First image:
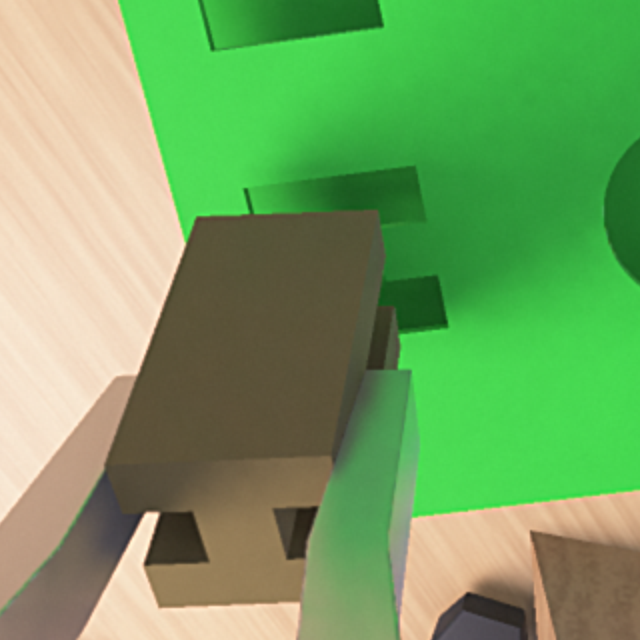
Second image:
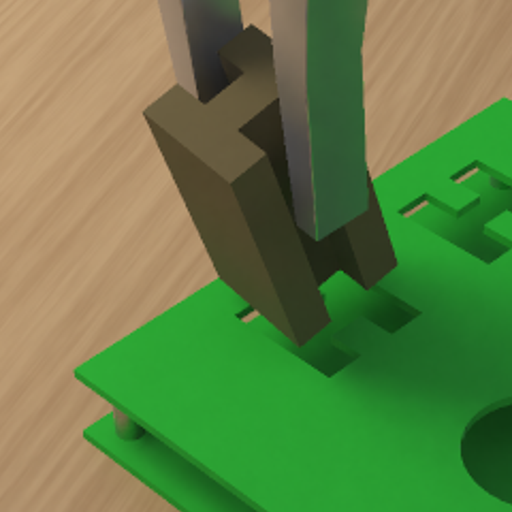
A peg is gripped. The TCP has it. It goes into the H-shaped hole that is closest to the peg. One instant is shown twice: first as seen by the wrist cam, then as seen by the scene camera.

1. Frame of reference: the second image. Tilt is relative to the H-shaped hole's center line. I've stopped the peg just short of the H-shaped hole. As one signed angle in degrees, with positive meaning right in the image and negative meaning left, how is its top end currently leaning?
-13°
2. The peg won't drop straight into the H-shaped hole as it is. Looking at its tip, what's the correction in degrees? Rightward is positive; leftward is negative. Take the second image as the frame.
-13°
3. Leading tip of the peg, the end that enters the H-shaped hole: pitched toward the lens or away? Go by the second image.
Away
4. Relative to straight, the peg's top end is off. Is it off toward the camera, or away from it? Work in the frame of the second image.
toward
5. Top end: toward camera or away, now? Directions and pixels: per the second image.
toward
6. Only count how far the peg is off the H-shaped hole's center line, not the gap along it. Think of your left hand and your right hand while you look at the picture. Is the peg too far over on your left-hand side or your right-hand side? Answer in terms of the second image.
It's too far over on the left-hand side.
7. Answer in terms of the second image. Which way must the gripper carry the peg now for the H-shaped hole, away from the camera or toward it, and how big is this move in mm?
Toward the camera, 2.7 mm.
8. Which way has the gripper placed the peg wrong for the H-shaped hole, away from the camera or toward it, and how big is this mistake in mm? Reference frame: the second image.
Away from the camera, 2.7 mm.
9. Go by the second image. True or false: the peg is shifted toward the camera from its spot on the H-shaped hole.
False
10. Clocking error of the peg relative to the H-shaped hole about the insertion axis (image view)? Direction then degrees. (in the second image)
CW 7 deg
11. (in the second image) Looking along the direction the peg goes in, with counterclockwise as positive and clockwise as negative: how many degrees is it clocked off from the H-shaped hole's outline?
-7°
